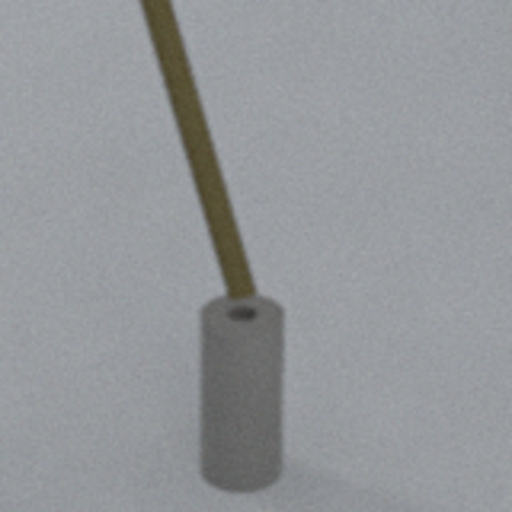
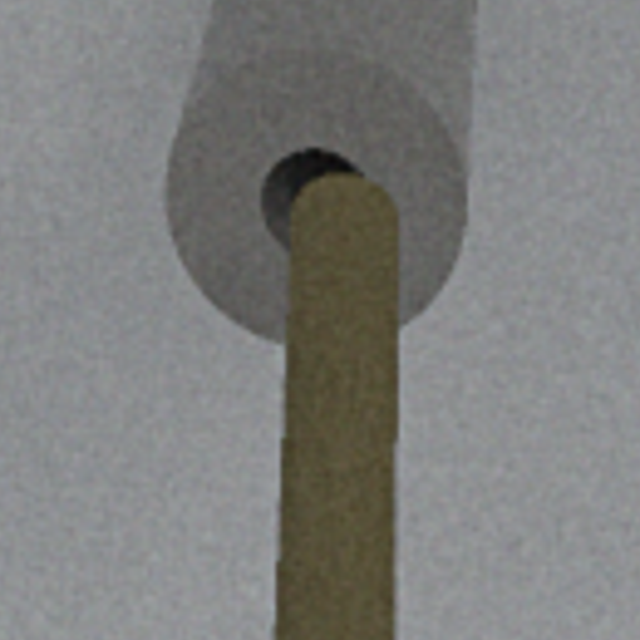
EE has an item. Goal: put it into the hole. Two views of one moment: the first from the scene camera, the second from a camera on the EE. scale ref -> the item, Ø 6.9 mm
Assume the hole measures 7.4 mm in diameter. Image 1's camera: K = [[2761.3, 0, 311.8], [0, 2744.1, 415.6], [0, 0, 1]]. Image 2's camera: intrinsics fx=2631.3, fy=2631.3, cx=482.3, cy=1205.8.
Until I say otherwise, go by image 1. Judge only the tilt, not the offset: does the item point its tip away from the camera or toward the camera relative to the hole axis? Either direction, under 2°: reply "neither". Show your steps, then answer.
If it were straight, the item would be seen about 60° from end-on
It's seen about 70° from end-on
Its rear end leans 70 - 60 = 10° away from the camera, so its tip points toward the camera
=> Toward
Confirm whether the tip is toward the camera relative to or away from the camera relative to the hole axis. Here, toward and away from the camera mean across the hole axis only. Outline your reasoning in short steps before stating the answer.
Image 1: tip at (242, 294), hole at (242, 313)
Image 2: tip at (345, 219), hole at (316, 204)
Let g be the gap along the axis, d the offset away from image 1's camera, and s the offset to the right in image 1
s ≈ 0.1 mm
In image 1 it looks 4.5 mm out along the axis: 0.86 g + 0.51 d = 4.5
In image 2 it looks 1.9 mm across the axis (right is positive): -0.7 d - 0.71 s = 1.9
Solving: g = 6.9 mm, d = -2.8 mm
=> Toward
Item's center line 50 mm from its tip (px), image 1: (183, 96)
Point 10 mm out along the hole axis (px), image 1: (242, 277)
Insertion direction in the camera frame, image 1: [-0.02, 0.84, 0.54]
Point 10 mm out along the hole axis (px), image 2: (306, 263)
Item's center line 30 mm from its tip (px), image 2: (336, 566)
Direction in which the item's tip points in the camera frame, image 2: [-0.01, -0.86, 0.51]
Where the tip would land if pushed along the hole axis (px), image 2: (350, 179)
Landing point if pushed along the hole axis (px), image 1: (242, 320)
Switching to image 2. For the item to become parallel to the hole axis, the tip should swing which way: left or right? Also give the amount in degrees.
Right, 5°
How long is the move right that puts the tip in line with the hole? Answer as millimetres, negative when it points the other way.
-2.0
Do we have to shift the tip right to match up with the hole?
No
